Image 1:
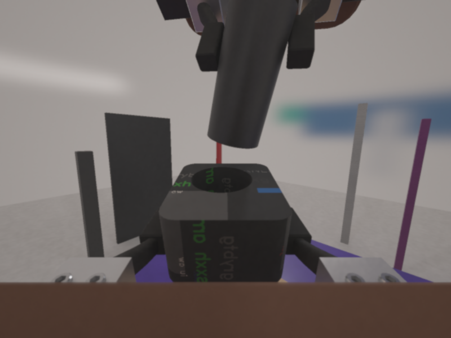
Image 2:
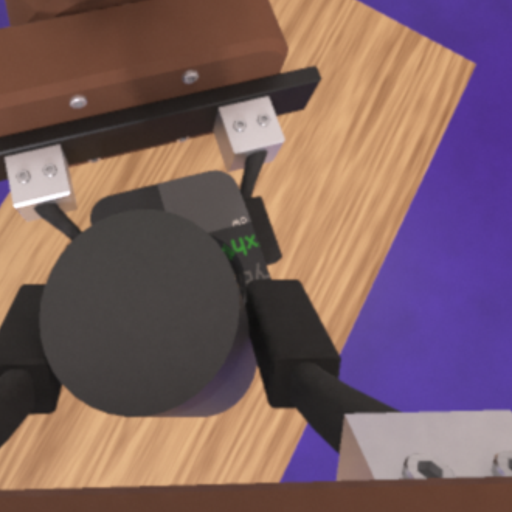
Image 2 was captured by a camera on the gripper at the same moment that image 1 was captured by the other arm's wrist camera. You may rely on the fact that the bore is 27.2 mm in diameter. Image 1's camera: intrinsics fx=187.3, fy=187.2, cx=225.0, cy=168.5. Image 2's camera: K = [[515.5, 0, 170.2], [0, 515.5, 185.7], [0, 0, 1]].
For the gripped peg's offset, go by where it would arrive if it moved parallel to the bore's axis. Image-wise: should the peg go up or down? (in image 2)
Up

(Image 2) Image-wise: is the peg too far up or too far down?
Too far down

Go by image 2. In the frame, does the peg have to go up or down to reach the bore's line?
It has to go up in the frame.

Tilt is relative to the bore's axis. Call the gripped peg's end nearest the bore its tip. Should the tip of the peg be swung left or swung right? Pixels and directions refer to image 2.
It should be swung left.
